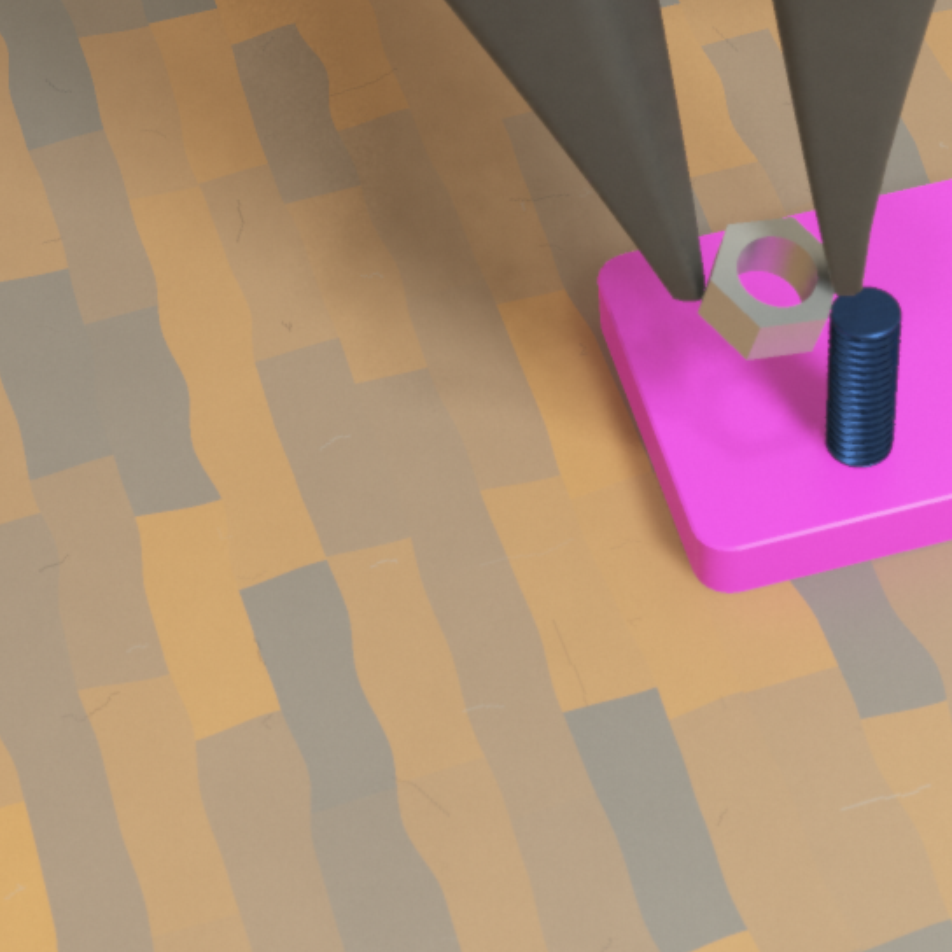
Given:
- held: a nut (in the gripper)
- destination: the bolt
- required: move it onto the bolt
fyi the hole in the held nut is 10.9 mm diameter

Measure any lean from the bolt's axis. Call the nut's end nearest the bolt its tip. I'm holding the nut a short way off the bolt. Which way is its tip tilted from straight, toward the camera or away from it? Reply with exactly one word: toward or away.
away

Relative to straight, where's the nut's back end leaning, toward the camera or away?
It's leaning toward the camera.

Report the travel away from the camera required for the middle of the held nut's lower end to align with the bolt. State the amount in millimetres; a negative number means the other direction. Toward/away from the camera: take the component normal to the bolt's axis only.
2

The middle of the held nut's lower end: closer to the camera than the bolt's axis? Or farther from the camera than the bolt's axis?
closer

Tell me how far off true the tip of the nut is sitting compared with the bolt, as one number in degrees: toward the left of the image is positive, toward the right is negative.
13°

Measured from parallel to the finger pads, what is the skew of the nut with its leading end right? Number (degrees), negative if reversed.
-23
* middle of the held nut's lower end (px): (762, 305)
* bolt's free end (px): (865, 310)
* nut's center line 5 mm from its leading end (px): (771, 285)
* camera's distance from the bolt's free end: 36.5 cm
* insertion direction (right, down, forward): [0.03, 0.63, 0.78]
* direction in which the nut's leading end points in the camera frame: [-0.19, 0.46, 0.87]
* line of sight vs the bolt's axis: 43°
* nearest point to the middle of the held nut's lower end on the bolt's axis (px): (866, 294)
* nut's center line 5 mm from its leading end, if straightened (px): (762, 279)
